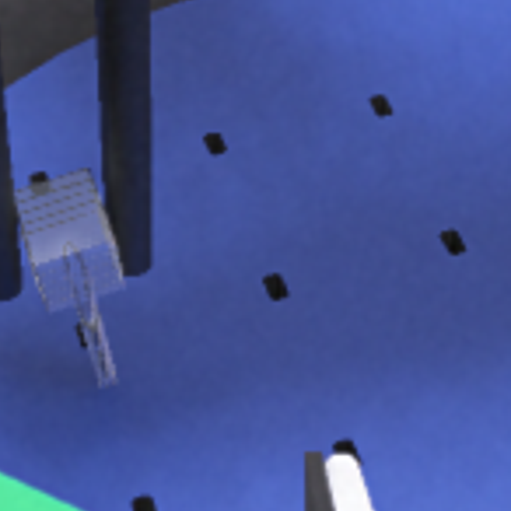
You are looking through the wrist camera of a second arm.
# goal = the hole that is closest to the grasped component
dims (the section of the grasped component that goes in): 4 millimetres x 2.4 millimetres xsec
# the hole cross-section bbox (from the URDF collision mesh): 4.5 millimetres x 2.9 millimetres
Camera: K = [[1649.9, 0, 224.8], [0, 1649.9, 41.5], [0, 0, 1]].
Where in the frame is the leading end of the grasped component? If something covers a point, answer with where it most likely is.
[105, 373]
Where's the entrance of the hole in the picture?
[88, 334]
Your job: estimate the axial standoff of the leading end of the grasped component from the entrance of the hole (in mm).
1.6 mm
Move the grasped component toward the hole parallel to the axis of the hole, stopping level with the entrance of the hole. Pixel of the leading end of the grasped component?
[105, 379]
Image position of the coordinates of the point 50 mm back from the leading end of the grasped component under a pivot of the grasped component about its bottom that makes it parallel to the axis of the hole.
[95, 122]
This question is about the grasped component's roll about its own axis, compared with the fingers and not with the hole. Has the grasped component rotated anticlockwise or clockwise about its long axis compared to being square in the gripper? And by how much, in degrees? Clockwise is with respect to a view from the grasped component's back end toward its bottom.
Hard to tell from this view: somewhere between 15° clockwise and 19° anticlockwise. A closer look or another angle would help.
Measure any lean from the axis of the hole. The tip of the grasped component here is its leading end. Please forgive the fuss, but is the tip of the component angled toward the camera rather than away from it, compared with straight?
No
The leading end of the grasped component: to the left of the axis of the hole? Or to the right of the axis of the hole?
right
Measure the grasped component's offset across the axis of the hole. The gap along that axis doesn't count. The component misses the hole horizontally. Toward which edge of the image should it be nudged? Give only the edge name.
left
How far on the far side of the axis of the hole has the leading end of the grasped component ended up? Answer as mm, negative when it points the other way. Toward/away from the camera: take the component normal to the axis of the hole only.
-7.4
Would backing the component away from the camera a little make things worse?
No
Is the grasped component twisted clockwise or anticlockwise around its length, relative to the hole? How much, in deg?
Unclear from this view: probably between 7° clockwise and 27° anticlockwise. I'd look again from closer, or from another side.
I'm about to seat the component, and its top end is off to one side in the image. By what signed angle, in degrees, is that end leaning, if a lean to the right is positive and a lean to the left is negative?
-4°
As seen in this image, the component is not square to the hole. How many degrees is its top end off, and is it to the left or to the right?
4 degrees, to the left
